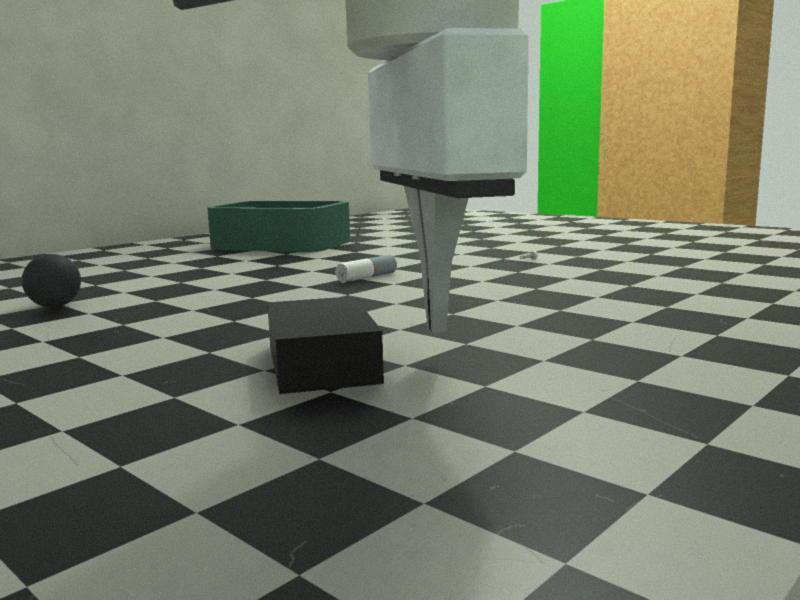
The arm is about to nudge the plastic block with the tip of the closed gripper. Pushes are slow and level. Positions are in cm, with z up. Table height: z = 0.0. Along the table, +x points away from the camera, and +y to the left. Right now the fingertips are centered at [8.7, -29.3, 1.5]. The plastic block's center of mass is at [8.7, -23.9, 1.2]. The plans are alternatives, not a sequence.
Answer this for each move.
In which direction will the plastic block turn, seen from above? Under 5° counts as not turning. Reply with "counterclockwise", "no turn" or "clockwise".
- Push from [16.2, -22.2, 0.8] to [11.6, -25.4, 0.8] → clockwise
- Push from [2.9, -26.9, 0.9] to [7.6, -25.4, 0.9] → counterclockwise
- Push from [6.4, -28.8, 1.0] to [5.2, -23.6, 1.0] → clockwise
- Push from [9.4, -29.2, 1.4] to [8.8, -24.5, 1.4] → no turn
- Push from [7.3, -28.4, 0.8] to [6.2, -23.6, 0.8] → clockwise
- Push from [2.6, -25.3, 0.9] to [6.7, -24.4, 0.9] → no turn
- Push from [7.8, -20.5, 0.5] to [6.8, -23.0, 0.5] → counterclockwise
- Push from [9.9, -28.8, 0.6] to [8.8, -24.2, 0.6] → no turn
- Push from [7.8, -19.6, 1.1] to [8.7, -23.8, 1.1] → no turn
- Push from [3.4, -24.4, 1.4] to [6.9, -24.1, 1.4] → no turn
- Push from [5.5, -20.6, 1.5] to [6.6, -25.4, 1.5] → counterclockwise
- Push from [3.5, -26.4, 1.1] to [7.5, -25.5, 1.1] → counterclockwise
